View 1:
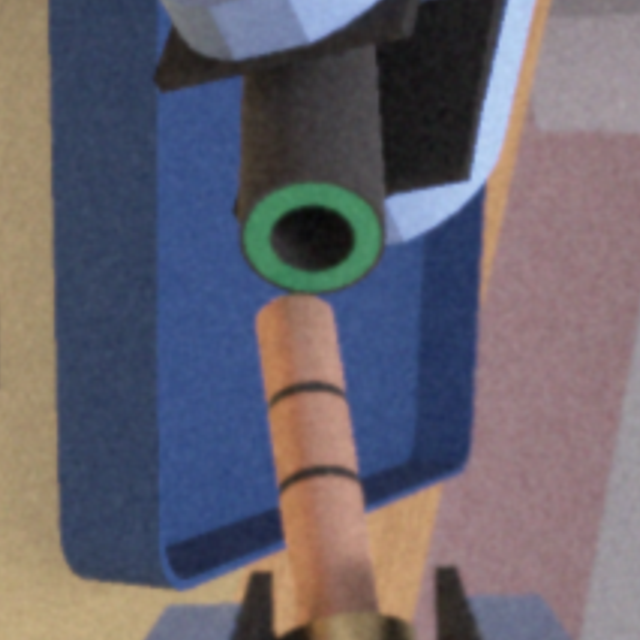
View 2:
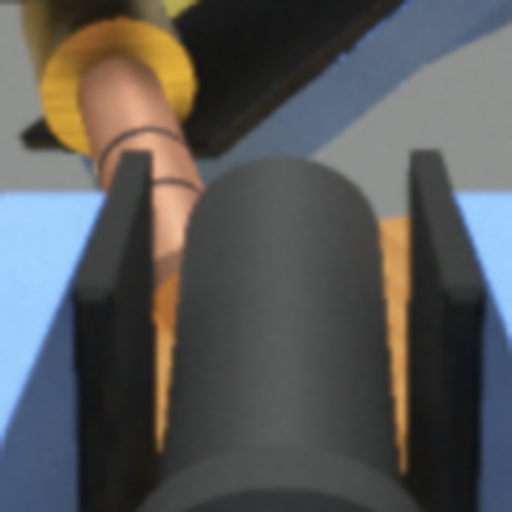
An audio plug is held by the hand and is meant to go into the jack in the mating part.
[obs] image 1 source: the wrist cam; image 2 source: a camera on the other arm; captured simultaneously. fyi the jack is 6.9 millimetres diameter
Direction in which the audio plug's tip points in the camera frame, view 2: [0.22, 0.48, -0.85]
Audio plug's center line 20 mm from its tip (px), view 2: (139, 152)
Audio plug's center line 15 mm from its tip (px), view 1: (316, 468)
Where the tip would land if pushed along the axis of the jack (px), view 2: (190, 307)
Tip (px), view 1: (293, 309)
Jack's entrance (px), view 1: (312, 239)
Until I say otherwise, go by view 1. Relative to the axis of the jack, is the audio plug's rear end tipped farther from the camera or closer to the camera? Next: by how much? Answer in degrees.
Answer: 11 degrees farther
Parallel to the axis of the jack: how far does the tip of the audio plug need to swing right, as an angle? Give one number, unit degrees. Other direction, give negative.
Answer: 7
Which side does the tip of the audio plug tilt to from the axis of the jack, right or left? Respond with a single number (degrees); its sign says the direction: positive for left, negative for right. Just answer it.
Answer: 7
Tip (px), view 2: (191, 300)
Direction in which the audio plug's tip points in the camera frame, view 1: [-0.14, -0.92, 0.36]
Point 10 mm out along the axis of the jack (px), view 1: (314, 329)
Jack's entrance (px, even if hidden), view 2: (282, 246)
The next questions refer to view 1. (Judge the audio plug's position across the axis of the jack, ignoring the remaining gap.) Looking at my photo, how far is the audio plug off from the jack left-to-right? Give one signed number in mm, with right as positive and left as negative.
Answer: -1.7 mm
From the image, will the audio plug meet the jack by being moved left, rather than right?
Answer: No
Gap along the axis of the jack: 0.8 mm
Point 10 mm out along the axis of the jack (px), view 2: (282, 171)
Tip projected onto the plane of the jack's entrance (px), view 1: (293, 302)
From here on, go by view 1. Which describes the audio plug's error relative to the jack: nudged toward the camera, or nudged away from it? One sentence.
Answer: It's nudged away from the camera.
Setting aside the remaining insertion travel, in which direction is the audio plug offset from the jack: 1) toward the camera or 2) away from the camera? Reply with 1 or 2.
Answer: 2
